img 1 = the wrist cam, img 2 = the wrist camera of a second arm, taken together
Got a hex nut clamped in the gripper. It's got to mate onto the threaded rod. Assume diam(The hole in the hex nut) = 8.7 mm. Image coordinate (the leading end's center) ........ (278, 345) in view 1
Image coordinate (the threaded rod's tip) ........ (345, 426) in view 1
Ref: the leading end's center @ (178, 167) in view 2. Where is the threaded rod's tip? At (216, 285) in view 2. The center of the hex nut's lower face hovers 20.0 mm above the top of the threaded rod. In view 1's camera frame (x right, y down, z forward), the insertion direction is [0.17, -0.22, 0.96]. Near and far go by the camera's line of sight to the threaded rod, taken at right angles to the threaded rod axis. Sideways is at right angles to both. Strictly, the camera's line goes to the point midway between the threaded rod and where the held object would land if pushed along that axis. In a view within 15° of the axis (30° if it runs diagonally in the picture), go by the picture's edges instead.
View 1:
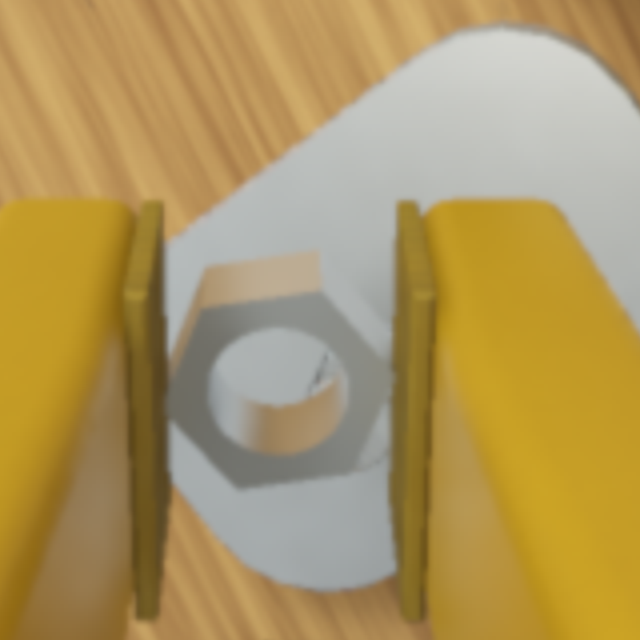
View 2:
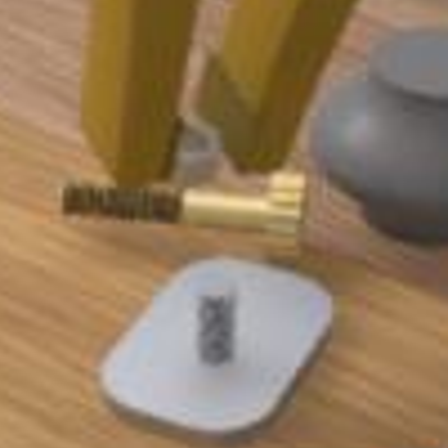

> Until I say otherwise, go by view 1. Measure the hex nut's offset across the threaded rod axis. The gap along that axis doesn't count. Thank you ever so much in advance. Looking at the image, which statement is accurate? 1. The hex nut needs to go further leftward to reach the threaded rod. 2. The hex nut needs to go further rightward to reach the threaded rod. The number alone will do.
2
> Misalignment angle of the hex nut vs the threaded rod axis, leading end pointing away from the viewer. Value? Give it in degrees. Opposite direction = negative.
-4
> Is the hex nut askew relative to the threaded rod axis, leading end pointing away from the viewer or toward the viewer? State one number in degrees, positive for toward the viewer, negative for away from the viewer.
4
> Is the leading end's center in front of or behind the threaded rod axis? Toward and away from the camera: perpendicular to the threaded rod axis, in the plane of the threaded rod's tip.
In front
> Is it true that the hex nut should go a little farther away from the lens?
Yes
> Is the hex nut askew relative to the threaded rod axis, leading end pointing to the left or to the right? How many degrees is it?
Left, 12°
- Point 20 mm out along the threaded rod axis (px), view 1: (305, 523)
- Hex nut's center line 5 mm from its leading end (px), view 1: (278, 379)
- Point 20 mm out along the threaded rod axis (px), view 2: (217, 198)
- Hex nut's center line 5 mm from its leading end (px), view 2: (184, 146)
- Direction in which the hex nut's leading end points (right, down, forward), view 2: [-0.23, 0.72, 0.66]
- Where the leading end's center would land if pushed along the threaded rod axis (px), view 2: (179, 254)
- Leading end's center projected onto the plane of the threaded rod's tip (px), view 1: (323, 271)
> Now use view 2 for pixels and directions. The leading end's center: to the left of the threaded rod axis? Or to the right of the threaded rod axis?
Left
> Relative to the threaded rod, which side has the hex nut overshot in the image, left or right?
Left
